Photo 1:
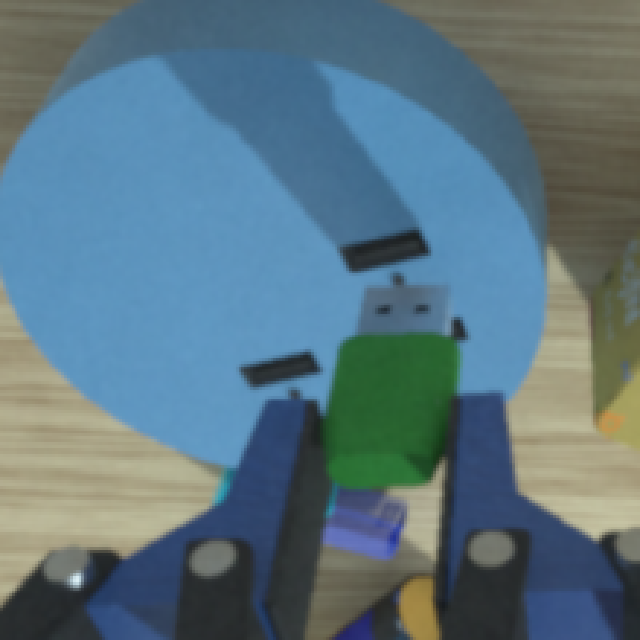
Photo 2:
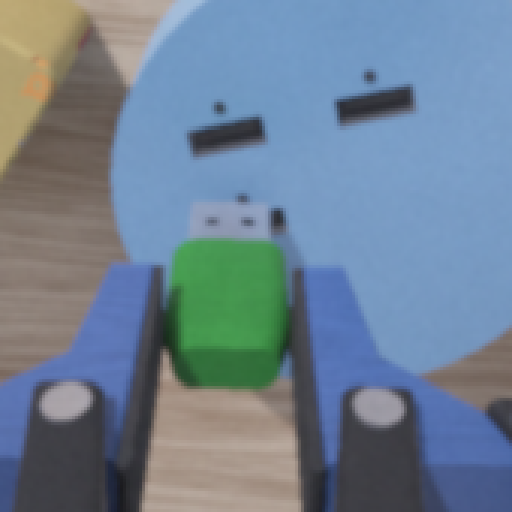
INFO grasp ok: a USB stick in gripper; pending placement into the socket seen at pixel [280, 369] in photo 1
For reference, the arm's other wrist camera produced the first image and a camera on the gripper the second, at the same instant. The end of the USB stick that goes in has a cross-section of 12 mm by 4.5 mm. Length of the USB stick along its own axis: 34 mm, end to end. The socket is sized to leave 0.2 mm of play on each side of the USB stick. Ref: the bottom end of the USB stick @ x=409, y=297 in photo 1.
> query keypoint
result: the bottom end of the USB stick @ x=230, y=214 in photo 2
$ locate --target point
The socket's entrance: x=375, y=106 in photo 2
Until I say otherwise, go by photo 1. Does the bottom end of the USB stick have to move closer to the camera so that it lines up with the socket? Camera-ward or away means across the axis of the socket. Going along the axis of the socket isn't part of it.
No

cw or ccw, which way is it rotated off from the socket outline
cw

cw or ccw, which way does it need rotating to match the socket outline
ccw
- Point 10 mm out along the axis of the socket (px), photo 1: x=268, y=415
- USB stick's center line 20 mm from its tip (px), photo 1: x=394, y=393
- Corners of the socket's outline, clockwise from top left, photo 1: x=236, y=367, x=310, y=350, x=324, y=372, x=251, y=389
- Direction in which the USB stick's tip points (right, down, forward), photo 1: [-0.02, -0.69, 0.73]
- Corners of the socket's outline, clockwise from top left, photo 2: x=334, y=100, x=412, y=84, x=417, y=112, x=339, y=128
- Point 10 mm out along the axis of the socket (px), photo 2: x=386, y=133
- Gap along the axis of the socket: 4.3 mm
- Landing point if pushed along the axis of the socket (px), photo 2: x=230, y=200
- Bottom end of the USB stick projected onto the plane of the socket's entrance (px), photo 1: x=411, y=278

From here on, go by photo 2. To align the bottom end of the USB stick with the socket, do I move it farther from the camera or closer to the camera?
Closer
